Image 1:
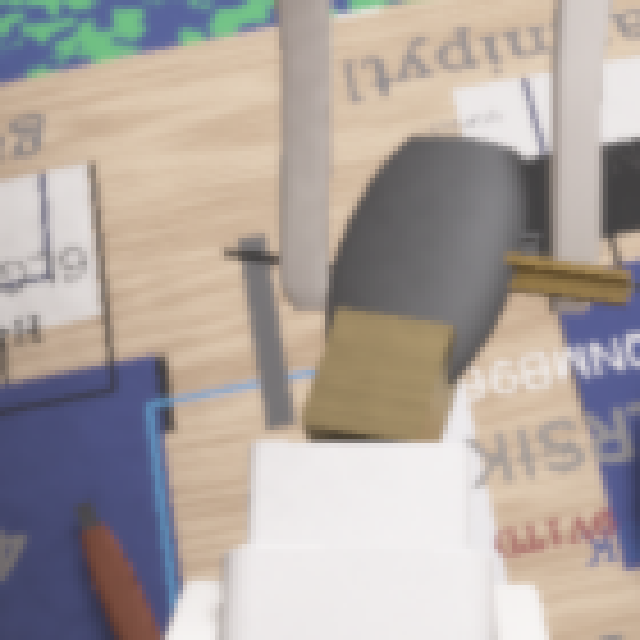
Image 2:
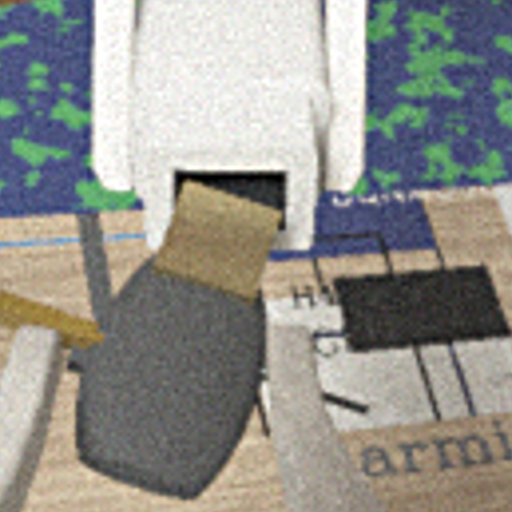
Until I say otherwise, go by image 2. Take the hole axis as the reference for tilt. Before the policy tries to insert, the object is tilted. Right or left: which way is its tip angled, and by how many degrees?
Right, 15 degrees
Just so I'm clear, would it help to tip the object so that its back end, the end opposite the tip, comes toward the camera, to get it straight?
Yes
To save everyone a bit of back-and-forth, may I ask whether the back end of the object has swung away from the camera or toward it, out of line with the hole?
Away
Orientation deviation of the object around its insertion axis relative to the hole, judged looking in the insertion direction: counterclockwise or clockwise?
clockwise
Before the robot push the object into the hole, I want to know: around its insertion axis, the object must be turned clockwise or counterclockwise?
Counterclockwise
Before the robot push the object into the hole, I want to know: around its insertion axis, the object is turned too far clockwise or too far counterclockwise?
Too far clockwise
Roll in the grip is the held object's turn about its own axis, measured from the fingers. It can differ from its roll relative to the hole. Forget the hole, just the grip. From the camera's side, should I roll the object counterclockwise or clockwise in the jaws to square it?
counterclockwise
